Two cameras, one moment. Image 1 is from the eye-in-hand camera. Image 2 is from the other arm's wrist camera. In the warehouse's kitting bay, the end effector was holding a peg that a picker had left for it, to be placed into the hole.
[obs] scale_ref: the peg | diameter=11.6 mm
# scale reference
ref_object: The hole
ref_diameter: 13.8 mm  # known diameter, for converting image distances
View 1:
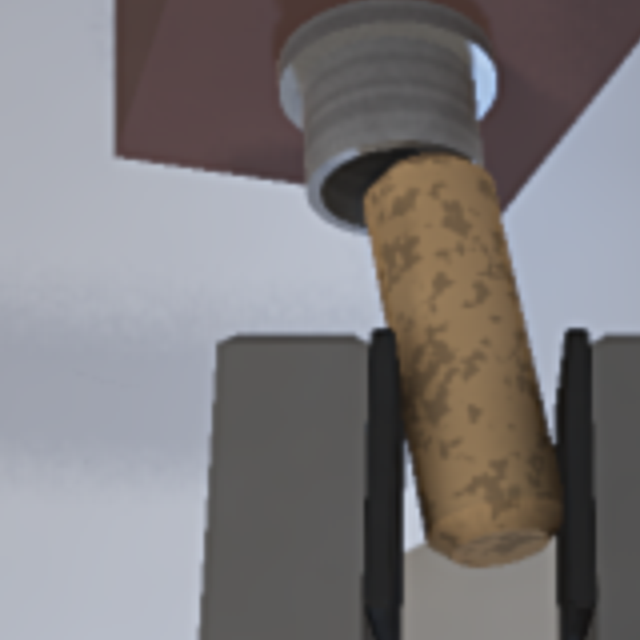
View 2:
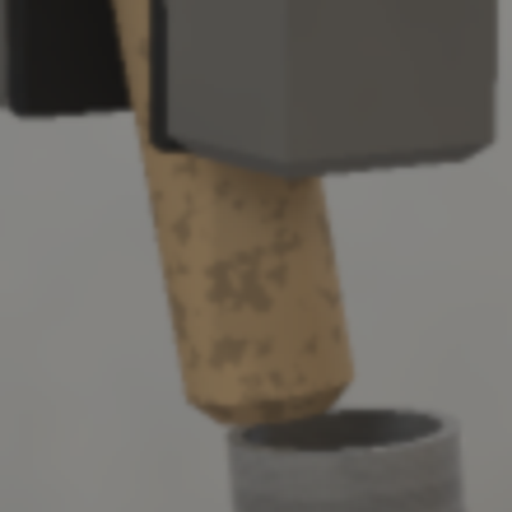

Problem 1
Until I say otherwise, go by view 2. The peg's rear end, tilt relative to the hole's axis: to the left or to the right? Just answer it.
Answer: left
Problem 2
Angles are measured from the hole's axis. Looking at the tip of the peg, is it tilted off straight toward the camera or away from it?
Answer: Toward
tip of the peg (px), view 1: [425, 180]
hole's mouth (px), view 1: [396, 191]
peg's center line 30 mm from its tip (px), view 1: [488, 489]
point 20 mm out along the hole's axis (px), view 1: [411, 391]
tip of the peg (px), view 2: [275, 414]
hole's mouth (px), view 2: [343, 429]
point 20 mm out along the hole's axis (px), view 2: [322, 143]
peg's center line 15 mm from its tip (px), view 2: [238, 199]
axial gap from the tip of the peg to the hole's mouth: 1.4 mm
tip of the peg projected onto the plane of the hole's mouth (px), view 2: [277, 434]
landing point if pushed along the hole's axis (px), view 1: [424, 166]
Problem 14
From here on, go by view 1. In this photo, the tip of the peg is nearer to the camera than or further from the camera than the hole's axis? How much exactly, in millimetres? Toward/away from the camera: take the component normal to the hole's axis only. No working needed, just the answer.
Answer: nearer, 3.7 mm
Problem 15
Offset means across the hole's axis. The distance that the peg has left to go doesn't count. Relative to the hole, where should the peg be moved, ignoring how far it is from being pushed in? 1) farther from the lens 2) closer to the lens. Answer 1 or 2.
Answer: 1
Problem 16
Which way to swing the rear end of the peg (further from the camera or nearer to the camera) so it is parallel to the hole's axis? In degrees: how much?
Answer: further, 2°
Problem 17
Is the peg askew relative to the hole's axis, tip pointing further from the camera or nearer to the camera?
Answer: further
